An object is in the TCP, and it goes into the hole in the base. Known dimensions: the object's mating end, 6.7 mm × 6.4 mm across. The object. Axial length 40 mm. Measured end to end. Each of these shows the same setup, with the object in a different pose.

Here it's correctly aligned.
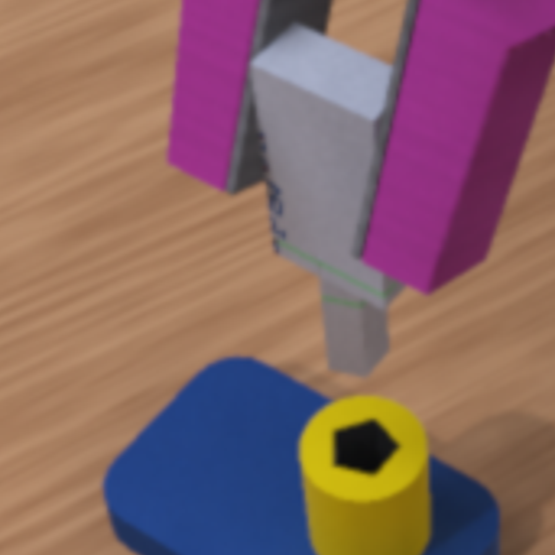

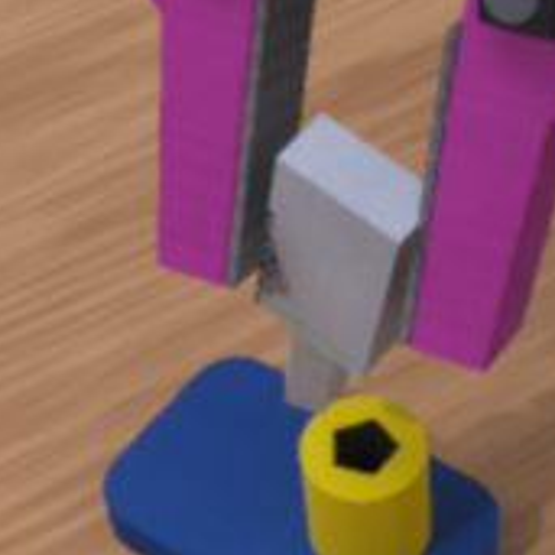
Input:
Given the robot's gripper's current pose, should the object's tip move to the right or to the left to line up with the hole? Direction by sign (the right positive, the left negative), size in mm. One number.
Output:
+4.9

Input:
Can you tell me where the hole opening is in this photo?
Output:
(363, 447)

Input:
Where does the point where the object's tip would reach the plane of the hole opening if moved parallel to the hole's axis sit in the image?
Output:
(319, 454)

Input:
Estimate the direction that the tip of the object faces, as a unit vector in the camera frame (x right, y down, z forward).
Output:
[-0.14, 0.57, 0.81]

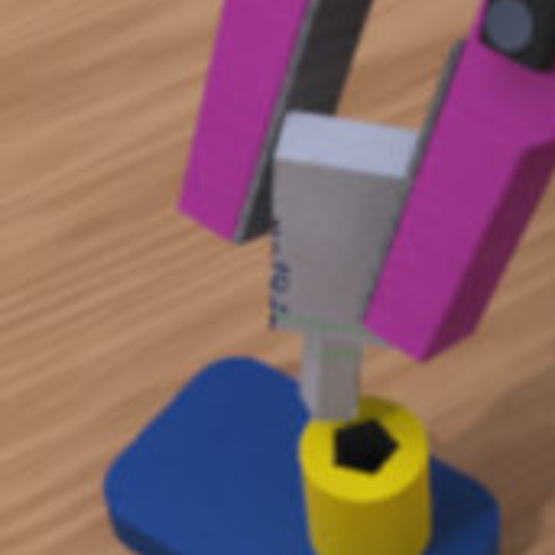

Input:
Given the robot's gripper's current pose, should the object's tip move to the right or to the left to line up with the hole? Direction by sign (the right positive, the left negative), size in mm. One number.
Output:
+3.1

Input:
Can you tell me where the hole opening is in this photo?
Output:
(363, 447)

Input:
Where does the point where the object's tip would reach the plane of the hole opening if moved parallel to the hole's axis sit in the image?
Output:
(332, 420)

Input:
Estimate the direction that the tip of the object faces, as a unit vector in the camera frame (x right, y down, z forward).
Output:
[-0.07, 0.71, 0.70]

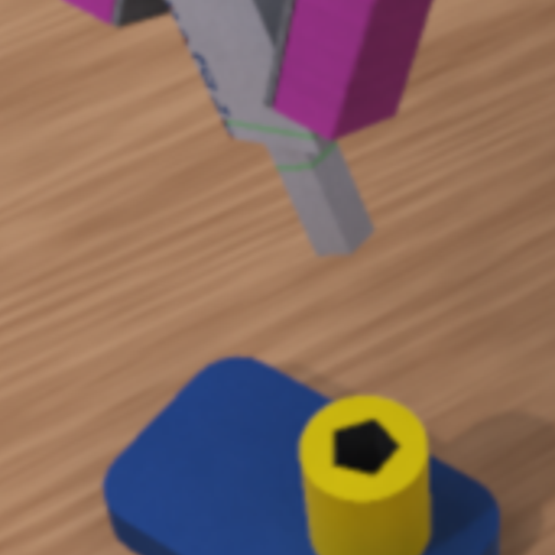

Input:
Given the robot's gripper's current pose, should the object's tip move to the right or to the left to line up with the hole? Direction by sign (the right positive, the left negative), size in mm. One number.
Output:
+0.2

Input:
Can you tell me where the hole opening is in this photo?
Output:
(363, 447)

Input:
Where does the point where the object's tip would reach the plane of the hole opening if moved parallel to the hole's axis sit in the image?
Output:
(355, 371)

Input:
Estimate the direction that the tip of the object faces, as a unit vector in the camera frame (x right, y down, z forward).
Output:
[0.33, 0.80, 0.50]

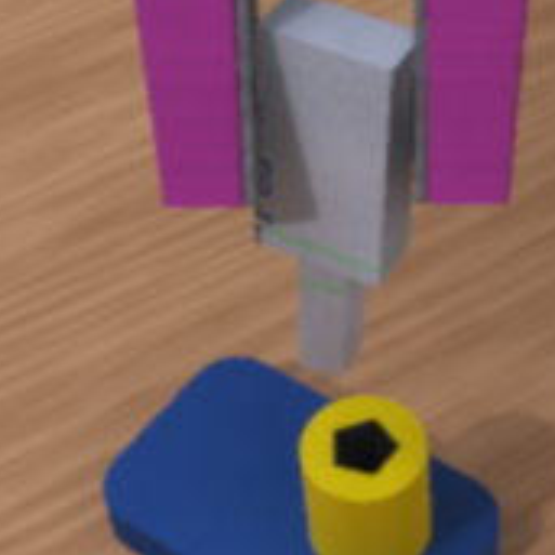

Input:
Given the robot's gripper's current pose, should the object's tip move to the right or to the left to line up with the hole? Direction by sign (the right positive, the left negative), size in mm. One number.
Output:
+2.9

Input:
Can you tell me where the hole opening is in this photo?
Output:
(363, 447)

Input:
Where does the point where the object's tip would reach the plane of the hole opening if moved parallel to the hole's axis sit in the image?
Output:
(338, 463)

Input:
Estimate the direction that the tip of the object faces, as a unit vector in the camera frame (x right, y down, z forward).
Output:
[-0.05, 0.79, 0.62]

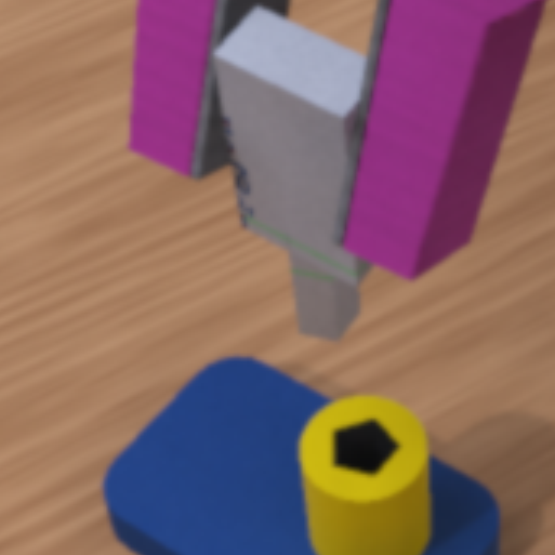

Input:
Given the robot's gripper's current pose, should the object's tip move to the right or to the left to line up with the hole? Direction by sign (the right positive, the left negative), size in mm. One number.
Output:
+2.6

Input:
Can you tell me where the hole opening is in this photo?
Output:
(363, 447)

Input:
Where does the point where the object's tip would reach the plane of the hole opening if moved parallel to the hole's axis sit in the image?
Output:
(338, 440)

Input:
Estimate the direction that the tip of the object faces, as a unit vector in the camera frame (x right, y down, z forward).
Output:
[0.03, 0.62, 0.78]
